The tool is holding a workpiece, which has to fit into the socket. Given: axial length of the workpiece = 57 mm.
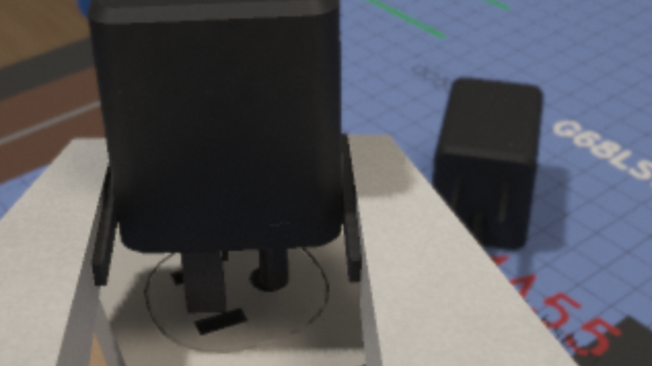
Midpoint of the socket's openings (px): [236, 288]
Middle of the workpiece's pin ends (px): [239, 283]
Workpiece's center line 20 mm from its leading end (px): [232, 185]
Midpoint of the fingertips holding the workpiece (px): [231, 145]
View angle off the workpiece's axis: 50°
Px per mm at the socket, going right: 6.0
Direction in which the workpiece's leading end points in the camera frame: [0.04, 0.86, 0.51]
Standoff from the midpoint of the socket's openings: 2 mm
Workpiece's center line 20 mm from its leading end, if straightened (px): [234, 187]
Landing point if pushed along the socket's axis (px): [240, 293]
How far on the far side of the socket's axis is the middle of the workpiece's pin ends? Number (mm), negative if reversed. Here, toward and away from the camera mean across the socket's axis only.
-1
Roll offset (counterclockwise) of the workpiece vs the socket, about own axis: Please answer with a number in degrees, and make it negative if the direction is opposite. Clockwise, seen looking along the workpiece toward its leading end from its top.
-22
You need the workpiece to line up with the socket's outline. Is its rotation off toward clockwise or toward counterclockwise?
It's off toward clockwise.
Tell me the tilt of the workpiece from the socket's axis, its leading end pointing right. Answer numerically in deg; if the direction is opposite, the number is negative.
1
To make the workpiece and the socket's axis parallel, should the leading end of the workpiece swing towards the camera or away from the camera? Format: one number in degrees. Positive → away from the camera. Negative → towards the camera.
2
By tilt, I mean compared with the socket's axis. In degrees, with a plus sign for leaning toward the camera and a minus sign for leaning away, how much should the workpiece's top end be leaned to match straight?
+2°
